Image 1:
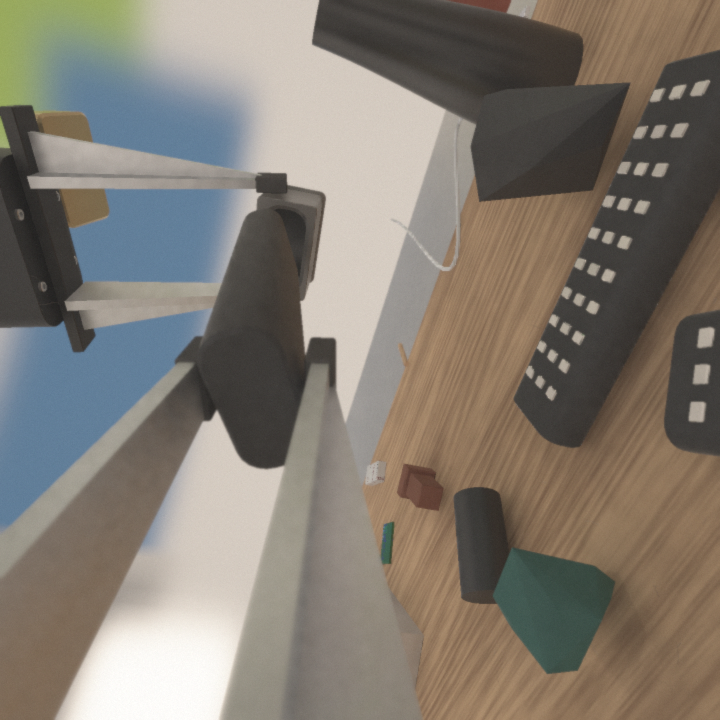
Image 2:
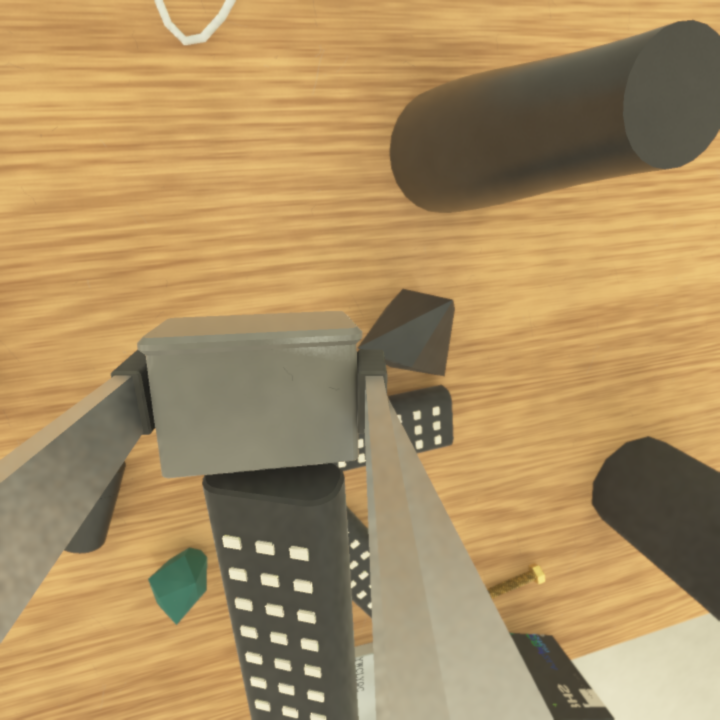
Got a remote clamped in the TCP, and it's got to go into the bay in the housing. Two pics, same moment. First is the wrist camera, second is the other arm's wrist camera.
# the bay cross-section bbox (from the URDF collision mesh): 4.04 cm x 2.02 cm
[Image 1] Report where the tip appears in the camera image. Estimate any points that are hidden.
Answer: (271,250)
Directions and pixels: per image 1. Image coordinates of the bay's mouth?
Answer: (282,251)
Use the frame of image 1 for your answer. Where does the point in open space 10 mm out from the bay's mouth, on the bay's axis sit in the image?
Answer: (278,257)
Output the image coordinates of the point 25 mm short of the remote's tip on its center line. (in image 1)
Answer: (270,265)
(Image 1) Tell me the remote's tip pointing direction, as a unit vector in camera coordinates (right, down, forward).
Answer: [-0.15, -0.46, 0.87]
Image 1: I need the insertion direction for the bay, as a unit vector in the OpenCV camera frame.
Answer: [0.01, -0.48, 0.88]
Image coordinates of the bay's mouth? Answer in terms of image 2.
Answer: (265,446)
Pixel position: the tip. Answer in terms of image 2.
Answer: (272,474)
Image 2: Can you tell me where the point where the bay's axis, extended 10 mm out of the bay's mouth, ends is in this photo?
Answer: (267,478)
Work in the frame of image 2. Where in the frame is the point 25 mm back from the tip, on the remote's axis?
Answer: (282,543)
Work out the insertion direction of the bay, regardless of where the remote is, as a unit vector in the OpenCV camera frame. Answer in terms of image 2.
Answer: [-0.02, -0.97, -0.25]
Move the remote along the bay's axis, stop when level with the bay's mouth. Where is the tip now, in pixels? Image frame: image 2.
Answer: (271,452)
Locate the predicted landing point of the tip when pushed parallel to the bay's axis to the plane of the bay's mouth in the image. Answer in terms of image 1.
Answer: (273,246)
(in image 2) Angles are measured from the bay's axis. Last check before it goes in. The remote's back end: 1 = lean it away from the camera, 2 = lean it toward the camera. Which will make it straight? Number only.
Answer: 2
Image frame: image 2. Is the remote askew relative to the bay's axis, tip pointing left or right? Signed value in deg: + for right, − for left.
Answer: -3
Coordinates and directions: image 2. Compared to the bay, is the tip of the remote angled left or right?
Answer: Left.
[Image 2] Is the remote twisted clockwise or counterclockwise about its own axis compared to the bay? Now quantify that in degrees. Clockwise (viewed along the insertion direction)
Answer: 23 degrees counterclockwise
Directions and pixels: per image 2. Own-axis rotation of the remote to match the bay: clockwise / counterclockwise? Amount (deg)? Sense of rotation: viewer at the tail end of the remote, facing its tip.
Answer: 23 degrees clockwise
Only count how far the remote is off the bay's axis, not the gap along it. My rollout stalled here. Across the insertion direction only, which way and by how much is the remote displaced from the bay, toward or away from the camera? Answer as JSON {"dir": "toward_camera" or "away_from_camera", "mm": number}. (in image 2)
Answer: {"dir": "toward_camera", "mm": 4.4}
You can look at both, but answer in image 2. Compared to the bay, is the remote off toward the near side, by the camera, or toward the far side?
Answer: Toward the near side, 4.4 mm.
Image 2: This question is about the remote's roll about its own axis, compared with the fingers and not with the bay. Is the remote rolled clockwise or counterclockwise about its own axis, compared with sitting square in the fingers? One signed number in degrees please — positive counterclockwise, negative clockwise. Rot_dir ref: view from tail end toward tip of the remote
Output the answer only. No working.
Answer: 13
